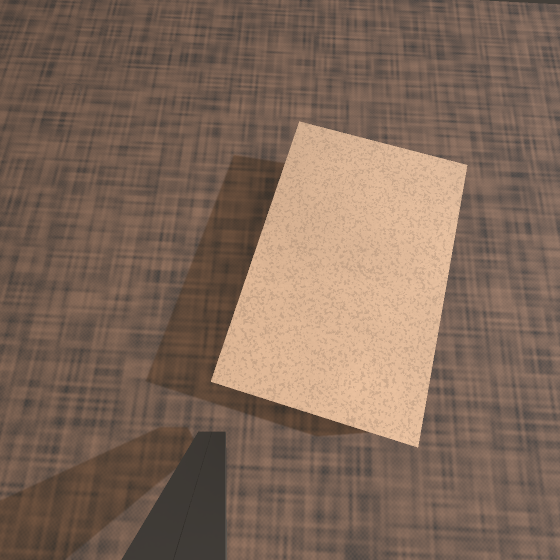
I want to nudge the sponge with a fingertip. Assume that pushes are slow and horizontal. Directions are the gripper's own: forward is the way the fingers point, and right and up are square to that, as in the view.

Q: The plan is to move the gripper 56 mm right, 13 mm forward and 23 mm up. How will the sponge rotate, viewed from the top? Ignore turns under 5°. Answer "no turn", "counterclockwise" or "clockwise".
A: counterclockwise

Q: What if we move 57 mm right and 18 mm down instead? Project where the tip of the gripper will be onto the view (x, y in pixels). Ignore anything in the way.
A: [380, 485]
